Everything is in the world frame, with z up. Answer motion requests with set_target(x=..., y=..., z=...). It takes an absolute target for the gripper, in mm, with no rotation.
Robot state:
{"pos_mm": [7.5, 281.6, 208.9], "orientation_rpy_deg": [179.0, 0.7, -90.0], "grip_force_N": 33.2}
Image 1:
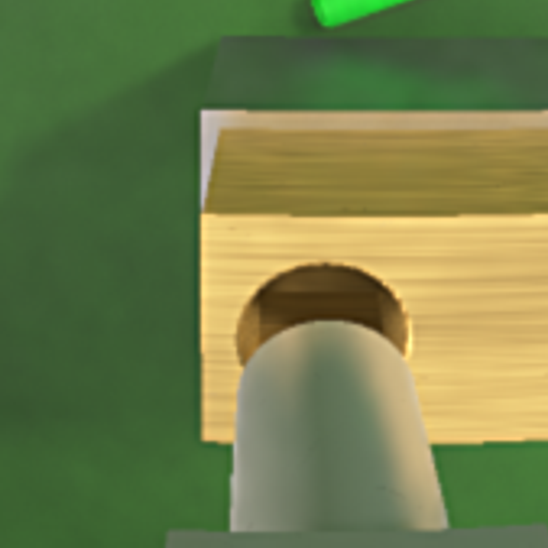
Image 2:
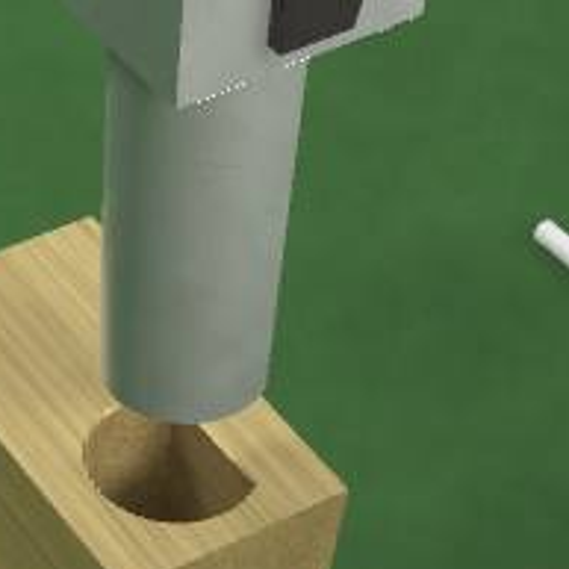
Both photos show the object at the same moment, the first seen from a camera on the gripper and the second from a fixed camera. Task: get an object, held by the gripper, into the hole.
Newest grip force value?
33.2 N

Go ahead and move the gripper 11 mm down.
set_target(x=7.5, y=281.6, z=197.9)

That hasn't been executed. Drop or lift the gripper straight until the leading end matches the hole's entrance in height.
set_target(x=7.5, y=281.6, z=187.8)
